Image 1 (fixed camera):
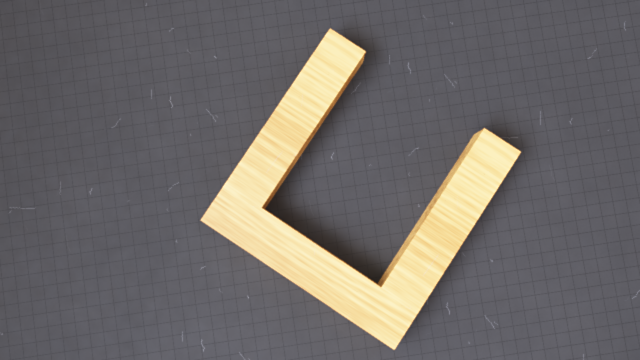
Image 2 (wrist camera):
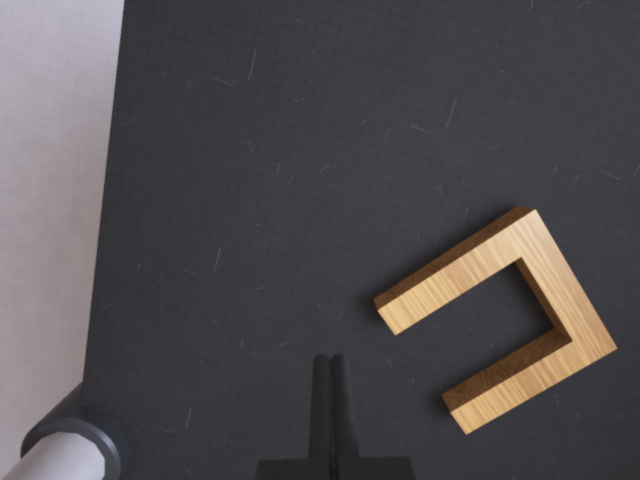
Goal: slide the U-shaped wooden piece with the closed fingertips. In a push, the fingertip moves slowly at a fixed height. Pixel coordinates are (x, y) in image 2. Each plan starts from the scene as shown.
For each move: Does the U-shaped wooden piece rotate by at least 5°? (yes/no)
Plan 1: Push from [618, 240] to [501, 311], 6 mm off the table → no
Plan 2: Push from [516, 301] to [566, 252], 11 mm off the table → no
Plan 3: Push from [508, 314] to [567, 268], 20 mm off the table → no
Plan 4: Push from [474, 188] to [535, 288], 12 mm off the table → yes
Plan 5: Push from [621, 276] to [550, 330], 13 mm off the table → yes
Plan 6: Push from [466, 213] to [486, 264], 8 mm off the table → no
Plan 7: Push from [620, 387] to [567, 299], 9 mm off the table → yes
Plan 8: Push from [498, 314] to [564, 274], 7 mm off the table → no
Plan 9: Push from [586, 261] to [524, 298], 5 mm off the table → no
